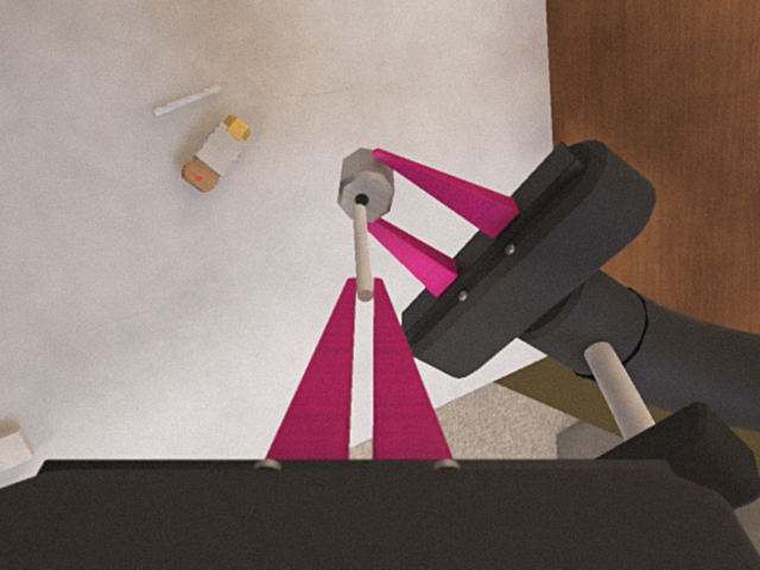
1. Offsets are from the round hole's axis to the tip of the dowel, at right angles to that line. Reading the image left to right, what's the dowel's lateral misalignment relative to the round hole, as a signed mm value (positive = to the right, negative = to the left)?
-1 mm
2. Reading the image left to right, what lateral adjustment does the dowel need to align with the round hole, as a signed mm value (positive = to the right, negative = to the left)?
+1 mm
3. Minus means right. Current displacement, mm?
1 mm
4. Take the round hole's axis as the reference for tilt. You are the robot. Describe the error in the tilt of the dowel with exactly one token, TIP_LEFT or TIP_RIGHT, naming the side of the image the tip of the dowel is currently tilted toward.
TIP_LEFT
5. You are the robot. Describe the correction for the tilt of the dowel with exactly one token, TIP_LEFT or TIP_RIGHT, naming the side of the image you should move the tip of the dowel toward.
TIP_RIGHT
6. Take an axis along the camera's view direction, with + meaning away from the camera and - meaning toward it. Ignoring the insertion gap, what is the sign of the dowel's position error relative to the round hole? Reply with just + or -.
-
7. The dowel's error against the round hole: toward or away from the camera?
Toward
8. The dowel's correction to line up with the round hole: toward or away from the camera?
Away
